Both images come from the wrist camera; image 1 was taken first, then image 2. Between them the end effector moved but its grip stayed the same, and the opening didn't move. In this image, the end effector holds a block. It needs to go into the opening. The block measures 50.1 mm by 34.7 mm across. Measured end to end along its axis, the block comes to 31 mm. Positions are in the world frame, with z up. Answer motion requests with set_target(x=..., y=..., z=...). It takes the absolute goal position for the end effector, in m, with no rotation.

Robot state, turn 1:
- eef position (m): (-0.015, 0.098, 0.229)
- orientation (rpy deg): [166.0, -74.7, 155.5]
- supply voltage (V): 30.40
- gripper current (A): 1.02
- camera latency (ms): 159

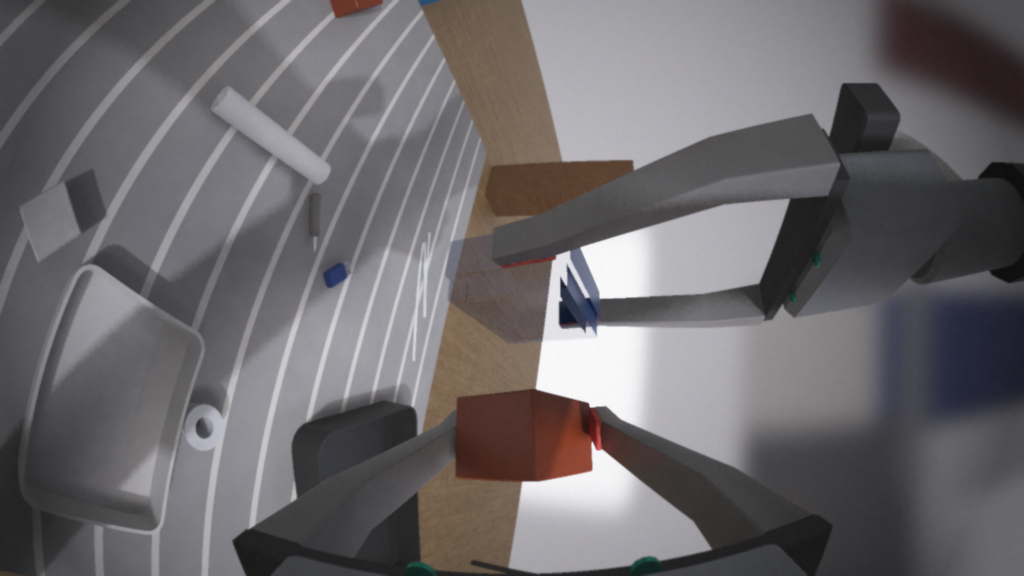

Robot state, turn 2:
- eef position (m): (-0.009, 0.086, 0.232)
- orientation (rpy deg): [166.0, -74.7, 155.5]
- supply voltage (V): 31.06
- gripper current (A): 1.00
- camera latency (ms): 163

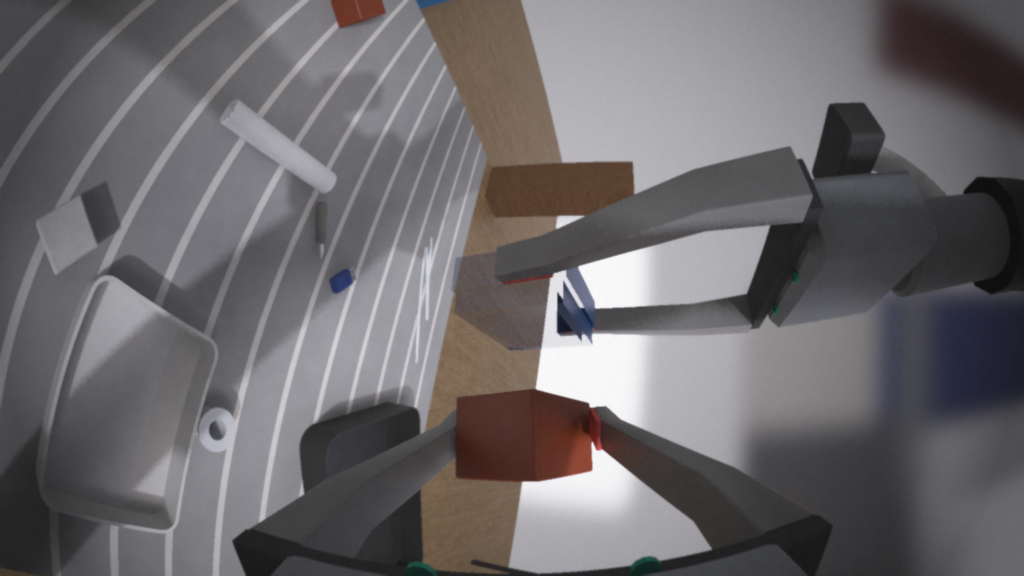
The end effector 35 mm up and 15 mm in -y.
set_target(x=-0.009, y=0.071, z=0.267)

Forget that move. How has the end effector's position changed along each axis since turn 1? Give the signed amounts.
(0.006, -0.012, 0.003)
